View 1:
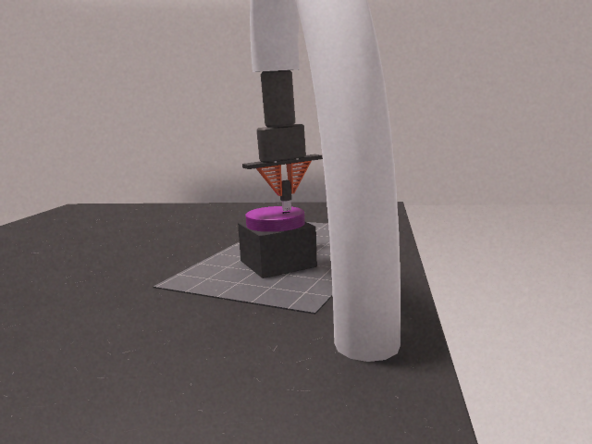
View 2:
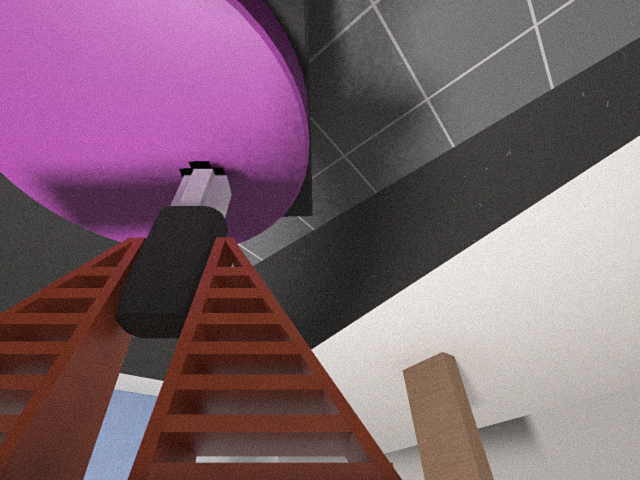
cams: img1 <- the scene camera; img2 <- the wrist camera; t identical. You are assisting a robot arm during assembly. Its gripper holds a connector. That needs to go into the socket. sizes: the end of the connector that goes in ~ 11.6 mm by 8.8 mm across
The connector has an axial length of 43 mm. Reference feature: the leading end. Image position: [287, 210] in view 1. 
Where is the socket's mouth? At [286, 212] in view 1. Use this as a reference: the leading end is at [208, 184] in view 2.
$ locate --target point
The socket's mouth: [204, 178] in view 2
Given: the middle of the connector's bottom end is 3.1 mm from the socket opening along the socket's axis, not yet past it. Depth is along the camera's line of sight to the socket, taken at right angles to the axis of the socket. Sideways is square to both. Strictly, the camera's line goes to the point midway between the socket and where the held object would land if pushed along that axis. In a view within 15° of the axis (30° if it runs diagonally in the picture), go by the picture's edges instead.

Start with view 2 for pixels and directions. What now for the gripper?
Shift the connector 1.6 mm left and 1.0 mm away from the camera. Then slide it straight in.
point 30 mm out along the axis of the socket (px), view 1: [285, 192]
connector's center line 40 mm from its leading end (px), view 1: [284, 183]
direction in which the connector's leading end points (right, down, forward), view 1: [0.07, 0.96, 0.26]
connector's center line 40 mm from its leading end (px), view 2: [162, 310]
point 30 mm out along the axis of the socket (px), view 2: [177, 259]
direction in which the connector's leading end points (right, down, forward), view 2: [0.00, -0.74, 0.68]
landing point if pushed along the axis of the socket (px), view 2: [210, 177]
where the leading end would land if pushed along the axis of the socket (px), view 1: [287, 212]
